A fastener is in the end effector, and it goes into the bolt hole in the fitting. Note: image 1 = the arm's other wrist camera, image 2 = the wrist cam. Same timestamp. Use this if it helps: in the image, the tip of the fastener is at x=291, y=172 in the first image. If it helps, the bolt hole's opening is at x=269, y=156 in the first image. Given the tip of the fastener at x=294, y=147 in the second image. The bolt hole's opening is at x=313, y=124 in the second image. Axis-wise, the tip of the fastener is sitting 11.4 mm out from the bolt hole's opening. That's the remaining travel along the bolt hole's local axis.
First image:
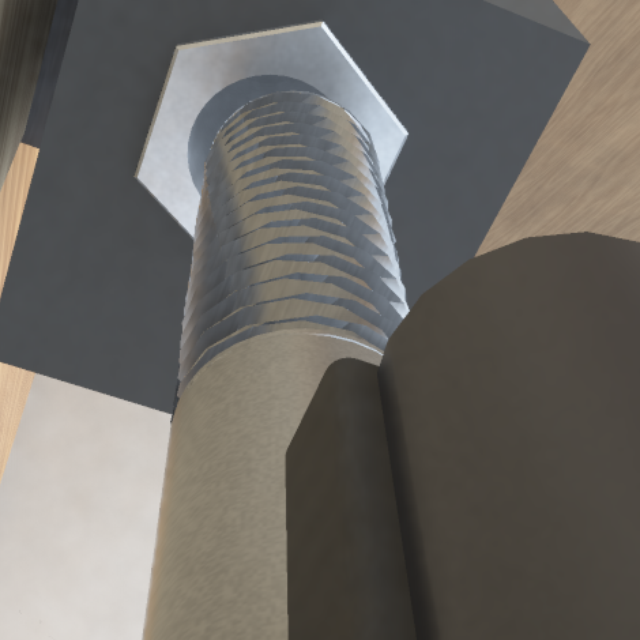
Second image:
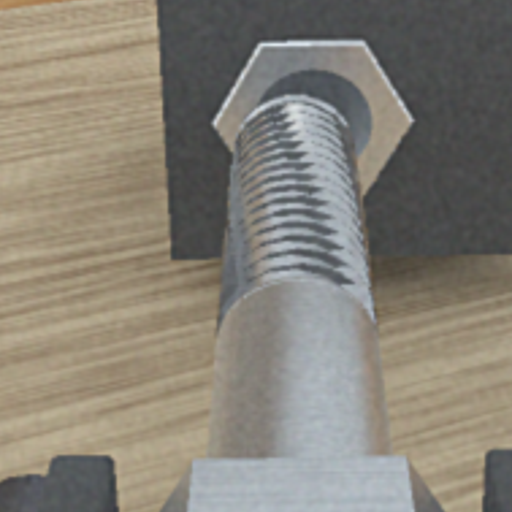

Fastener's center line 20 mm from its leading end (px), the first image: x=294, y=251

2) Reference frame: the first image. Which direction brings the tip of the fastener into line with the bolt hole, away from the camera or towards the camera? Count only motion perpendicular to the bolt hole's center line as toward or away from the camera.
Away

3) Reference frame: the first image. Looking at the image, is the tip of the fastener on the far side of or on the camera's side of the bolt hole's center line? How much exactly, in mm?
2.5 mm to the camera's side
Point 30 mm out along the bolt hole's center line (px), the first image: x=268, y=268

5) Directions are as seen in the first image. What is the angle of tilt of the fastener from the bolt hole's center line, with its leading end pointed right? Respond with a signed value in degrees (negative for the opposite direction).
0
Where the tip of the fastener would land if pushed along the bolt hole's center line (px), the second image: x=293, y=116
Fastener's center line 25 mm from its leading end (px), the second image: x=295, y=229
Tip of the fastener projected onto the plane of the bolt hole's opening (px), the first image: x=289, y=136
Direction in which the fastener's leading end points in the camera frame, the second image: [0.00, -0.32, 0.95]

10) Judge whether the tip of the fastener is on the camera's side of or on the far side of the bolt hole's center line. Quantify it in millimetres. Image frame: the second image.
1.5 mm to the camera's side

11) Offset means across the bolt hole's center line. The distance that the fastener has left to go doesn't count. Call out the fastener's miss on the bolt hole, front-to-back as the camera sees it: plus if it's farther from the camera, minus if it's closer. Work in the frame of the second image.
-1.5 mm
